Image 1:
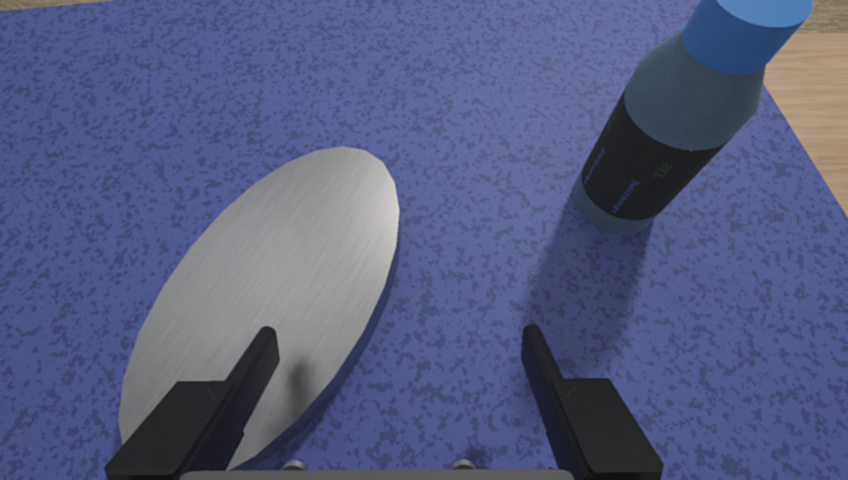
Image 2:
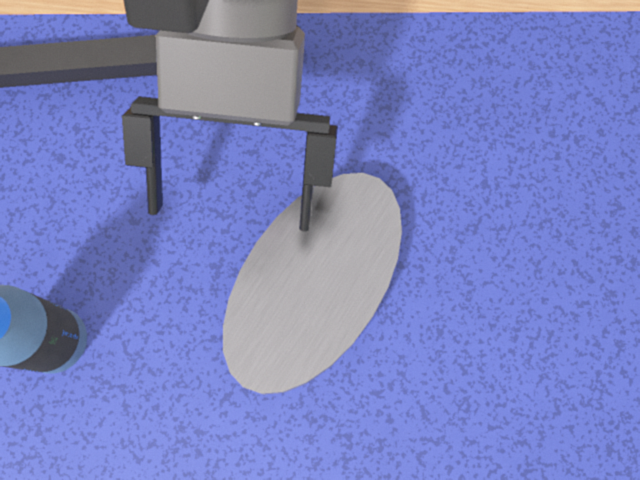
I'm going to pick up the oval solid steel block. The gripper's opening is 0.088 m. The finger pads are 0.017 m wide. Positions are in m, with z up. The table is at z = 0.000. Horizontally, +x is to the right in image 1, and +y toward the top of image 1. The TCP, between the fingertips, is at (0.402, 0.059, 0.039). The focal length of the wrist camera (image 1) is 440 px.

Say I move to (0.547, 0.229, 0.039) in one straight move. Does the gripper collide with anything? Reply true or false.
true

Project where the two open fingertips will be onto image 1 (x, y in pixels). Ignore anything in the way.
(598, 23) and (765, 21)

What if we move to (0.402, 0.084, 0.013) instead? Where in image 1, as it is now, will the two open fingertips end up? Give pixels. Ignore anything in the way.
(304, 300) and (504, 299)
